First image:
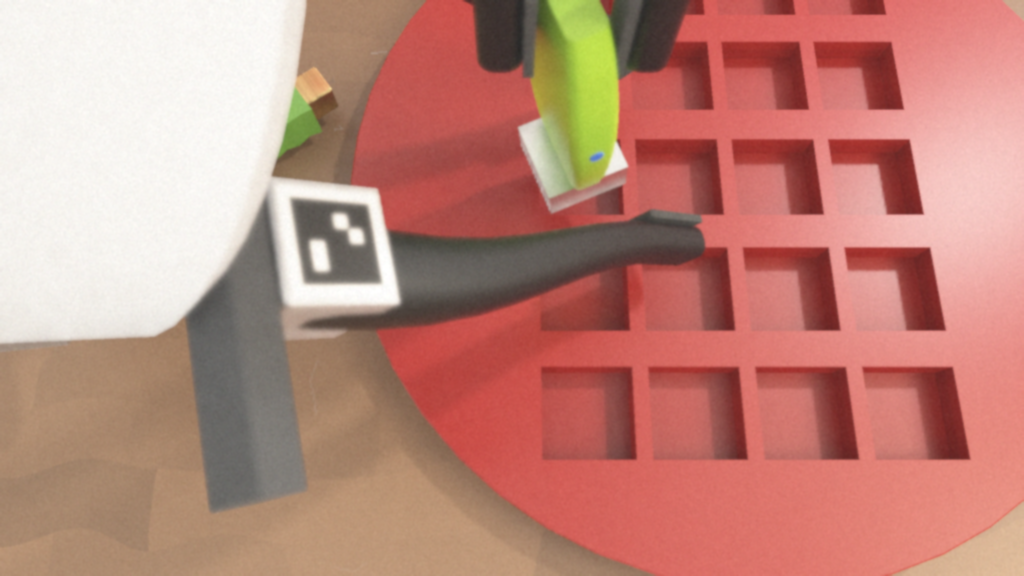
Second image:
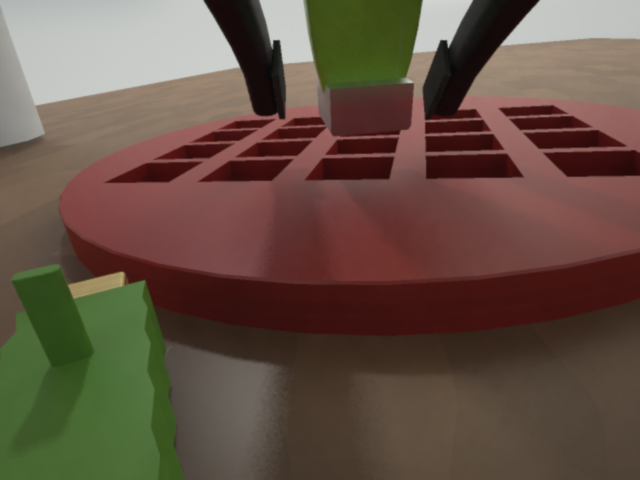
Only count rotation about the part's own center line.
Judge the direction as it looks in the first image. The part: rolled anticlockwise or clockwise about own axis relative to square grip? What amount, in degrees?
21° anticlockwise
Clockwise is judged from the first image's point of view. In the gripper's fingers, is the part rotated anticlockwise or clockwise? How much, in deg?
21° anticlockwise
